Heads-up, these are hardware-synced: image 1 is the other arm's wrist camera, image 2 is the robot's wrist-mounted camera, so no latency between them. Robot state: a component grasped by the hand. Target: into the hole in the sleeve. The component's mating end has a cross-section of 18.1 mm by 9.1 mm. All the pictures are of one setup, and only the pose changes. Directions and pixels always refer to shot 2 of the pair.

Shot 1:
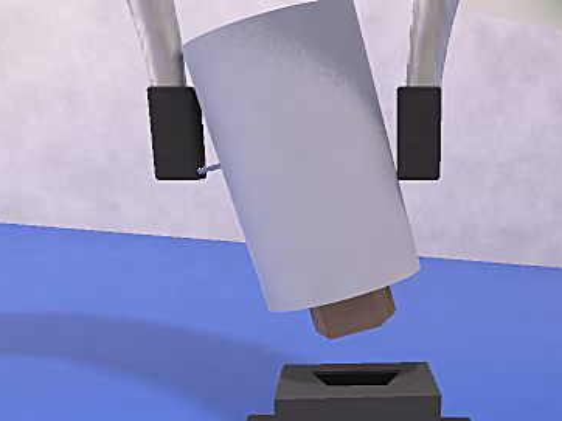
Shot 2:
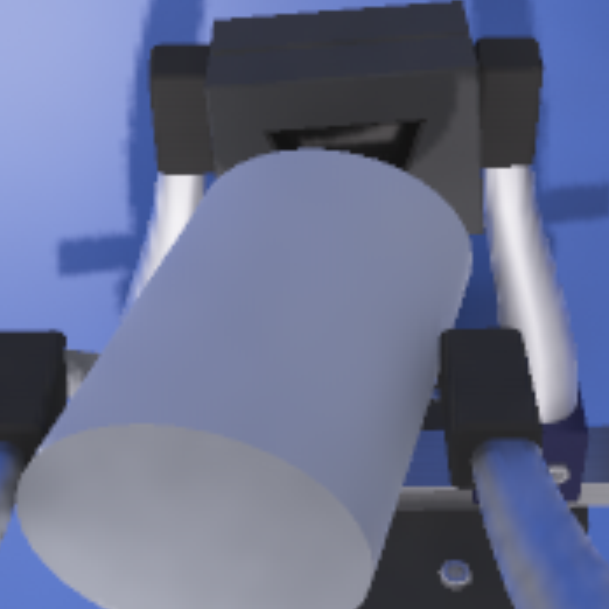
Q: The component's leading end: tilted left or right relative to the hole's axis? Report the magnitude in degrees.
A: Right, 15 degrees
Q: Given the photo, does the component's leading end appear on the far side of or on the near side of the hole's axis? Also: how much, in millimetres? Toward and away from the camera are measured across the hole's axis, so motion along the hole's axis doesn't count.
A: Near side, 0.1 mm
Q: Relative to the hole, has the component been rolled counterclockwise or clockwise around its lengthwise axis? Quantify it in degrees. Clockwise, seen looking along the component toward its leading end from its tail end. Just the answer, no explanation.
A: Clockwise, 3 degrees
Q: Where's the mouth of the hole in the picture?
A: [347, 163]
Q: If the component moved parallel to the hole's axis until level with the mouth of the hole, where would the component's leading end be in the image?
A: [347, 163]
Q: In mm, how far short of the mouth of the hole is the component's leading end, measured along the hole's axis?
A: 11.1 mm

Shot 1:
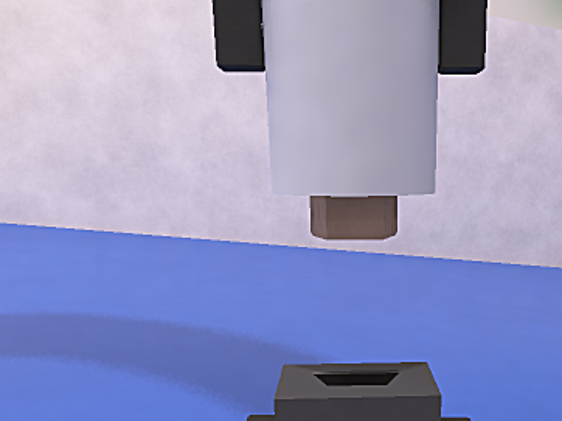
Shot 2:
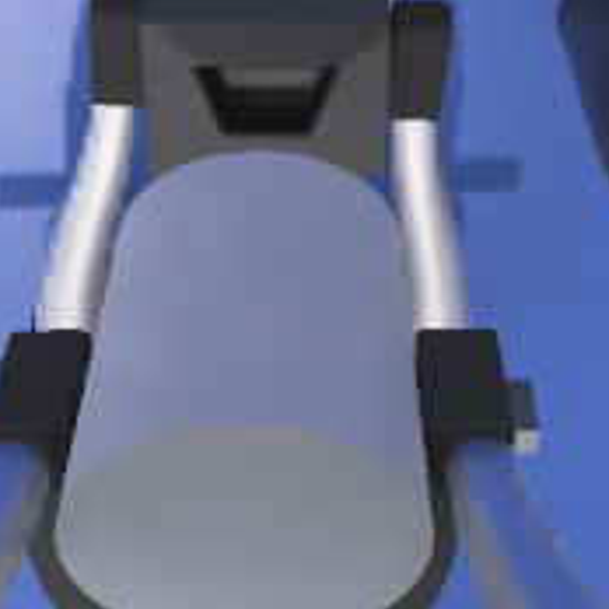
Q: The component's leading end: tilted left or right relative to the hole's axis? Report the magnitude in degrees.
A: 0 degrees
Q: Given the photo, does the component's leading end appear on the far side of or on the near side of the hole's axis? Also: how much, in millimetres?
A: 0.0 mm
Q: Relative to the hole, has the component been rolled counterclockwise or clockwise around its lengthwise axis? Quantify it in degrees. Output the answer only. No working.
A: 0 degrees
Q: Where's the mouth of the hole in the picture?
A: [266, 102]
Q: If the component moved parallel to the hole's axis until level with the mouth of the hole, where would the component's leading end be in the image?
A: [266, 102]
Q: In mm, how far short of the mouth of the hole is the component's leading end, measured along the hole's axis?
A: 29.9 mm

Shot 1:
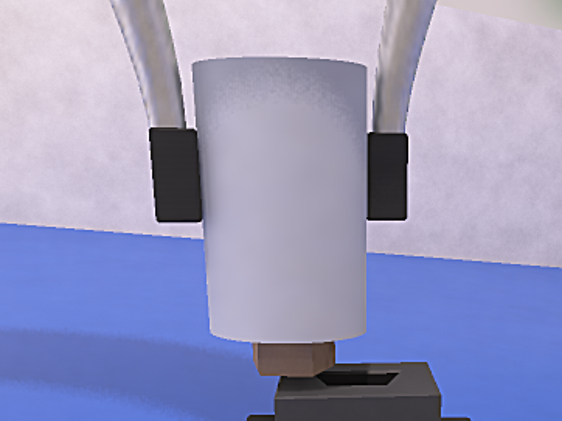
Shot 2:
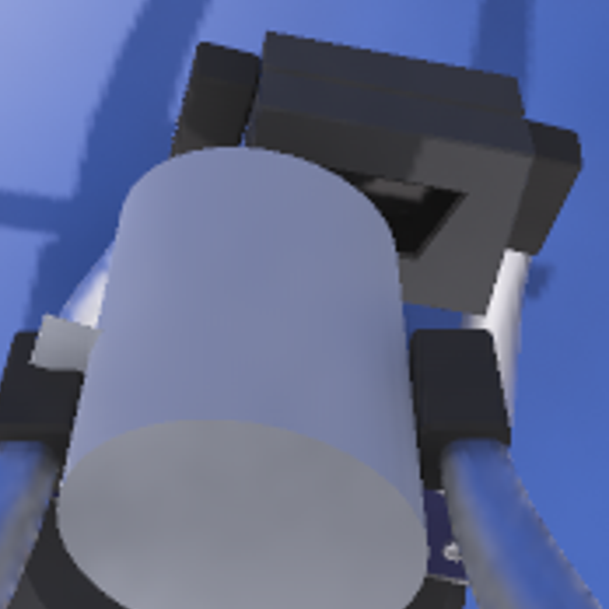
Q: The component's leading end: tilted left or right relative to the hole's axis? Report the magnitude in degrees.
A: Left, 1 degree
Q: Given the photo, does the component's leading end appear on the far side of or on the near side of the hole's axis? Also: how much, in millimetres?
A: Near side, 2.1 mm
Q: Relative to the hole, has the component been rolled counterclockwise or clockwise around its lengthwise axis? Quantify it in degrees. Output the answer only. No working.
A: Clockwise, 8 degrees
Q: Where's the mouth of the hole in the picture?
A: [376, 215]
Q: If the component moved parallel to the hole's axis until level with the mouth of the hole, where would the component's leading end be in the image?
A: [261, 199]
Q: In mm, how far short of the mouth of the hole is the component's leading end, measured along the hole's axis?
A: 2.1 mm

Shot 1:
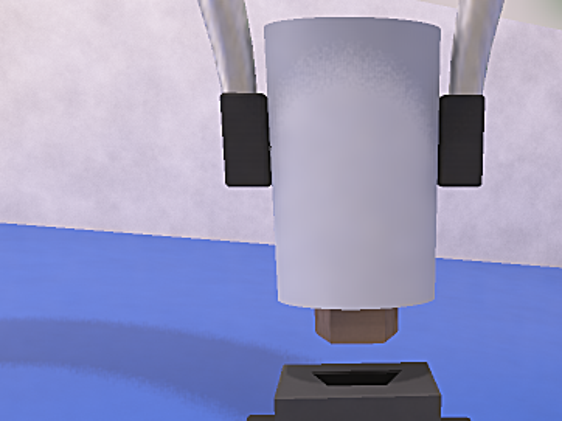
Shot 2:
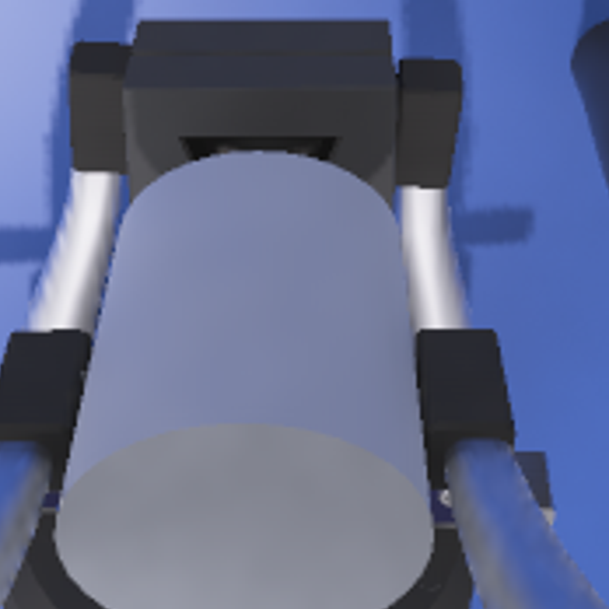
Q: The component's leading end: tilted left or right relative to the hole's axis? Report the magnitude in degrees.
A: 0 degrees
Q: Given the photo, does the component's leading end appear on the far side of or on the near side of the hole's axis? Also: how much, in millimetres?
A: Far side, 0.1 mm
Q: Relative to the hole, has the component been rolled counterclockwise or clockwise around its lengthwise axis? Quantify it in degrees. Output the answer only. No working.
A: 0 degrees
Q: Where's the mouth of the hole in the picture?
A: [261, 174]
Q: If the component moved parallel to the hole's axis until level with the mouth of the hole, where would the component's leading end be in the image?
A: [263, 175]
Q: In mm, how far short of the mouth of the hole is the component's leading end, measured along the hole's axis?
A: 8.7 mm
